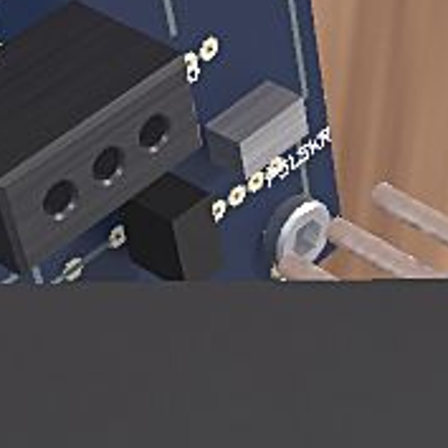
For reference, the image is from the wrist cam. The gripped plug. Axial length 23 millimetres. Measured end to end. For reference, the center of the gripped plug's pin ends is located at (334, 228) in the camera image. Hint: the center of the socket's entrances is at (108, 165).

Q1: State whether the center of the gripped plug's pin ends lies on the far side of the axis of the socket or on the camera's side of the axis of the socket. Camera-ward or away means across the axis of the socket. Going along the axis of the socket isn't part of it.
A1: far side
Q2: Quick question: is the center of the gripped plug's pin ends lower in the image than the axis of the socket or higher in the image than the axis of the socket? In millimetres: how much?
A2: 3 mm higher
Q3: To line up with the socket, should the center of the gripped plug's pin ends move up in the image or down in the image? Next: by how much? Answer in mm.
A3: 3 mm down
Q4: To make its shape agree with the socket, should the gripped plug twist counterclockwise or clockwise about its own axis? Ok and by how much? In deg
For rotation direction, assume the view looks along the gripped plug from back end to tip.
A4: 0°
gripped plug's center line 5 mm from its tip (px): (403, 267)
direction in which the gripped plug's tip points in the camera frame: [-0.78, -0.40, 0.48]
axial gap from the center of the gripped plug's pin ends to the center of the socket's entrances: 14 mm
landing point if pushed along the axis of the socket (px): (155, 134)
